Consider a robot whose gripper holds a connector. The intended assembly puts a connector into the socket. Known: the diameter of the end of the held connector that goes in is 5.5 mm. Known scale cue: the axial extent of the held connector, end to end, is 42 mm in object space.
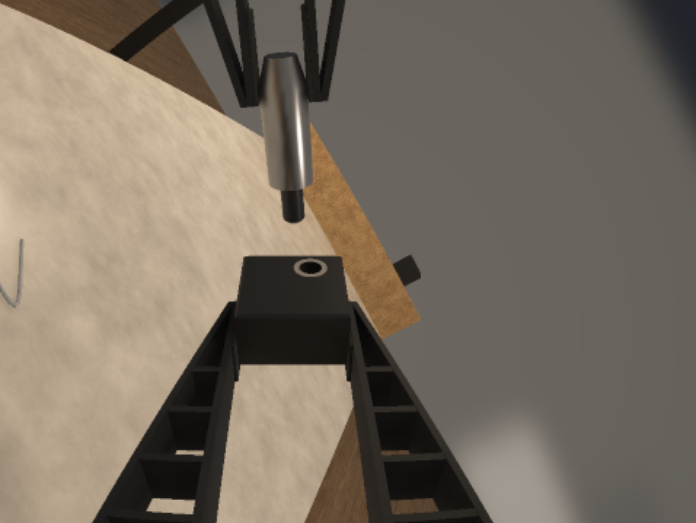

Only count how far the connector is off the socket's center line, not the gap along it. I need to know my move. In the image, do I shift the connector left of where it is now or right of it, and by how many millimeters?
Right of it, 4.4 mm

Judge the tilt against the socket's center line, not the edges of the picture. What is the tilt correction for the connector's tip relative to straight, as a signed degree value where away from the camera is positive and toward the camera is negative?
-4°

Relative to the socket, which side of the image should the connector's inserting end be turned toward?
Left

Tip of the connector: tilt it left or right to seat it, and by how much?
Left by 4°
